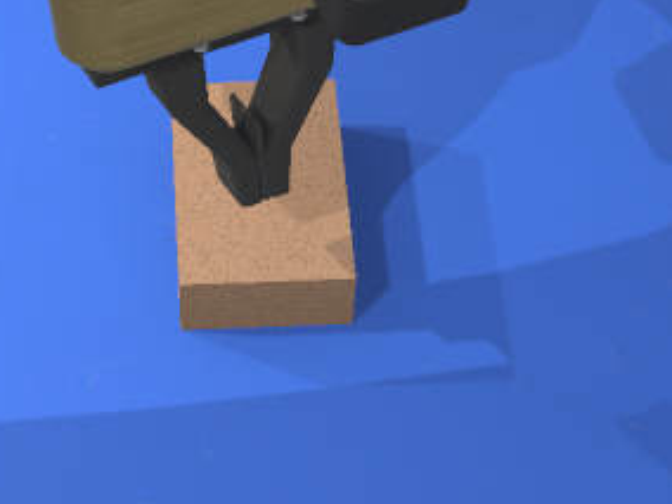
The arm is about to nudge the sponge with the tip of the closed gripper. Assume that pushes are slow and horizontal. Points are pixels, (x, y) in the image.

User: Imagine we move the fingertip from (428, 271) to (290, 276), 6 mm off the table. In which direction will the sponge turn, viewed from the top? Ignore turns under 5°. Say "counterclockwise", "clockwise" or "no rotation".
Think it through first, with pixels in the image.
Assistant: In the image, it goes mostly left.
The center of mass is at (259, 201). Projected to the push's height, it's at (259, 214).
The push's line passes below the center of mass.
Pushing left, below the center of mass, turns it clockwise.
Answer: clockwise
